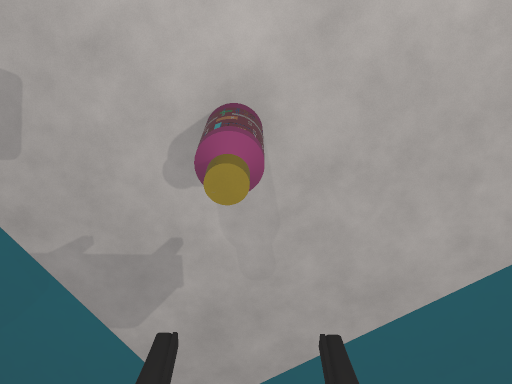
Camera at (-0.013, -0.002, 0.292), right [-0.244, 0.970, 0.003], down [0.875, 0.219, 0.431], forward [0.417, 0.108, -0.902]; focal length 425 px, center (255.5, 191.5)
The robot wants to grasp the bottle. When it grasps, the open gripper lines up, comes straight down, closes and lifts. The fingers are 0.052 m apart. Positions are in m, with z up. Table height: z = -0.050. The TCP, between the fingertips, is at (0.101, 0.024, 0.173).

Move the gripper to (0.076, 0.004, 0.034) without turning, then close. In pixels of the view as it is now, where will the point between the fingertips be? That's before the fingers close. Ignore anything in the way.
(230, 141)

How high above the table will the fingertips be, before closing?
0.084 m

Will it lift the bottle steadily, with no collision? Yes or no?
No
